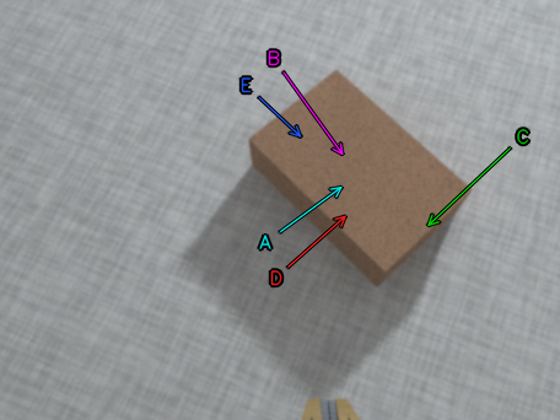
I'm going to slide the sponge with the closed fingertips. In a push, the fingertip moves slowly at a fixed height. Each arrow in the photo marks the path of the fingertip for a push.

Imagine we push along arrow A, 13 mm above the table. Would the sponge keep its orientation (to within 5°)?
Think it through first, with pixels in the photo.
The push goes from [280, 231] to [341, 187].
In the photo, it goes mostly right.
The center of mass is at [356, 176].
The push's line passes through the center of mass.
Pushing right, through the center of mass, slides it with almost no turn.
Answer: Yes.
